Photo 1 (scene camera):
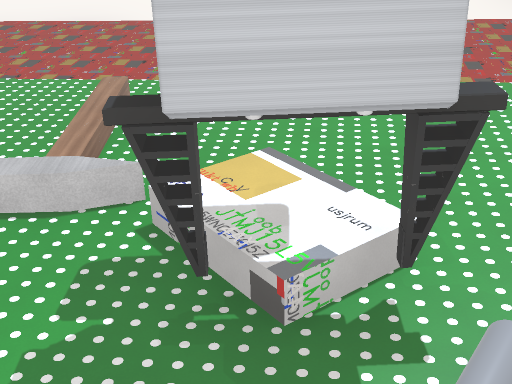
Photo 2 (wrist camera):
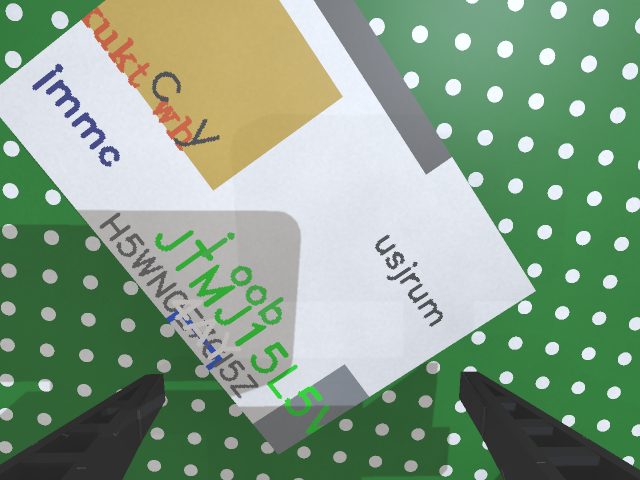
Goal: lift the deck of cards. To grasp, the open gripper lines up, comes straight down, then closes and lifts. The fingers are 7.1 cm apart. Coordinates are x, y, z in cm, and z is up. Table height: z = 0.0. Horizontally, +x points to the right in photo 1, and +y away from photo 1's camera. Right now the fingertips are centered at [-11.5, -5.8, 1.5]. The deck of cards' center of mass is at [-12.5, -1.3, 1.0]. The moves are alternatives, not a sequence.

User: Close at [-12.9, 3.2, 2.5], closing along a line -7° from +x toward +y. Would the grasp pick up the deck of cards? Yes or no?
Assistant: No

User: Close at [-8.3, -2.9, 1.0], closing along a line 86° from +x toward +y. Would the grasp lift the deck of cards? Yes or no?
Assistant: No

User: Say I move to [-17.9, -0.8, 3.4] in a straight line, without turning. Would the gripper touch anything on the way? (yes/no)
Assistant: yes

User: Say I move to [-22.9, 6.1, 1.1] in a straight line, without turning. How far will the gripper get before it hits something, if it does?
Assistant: About 1.0 cm
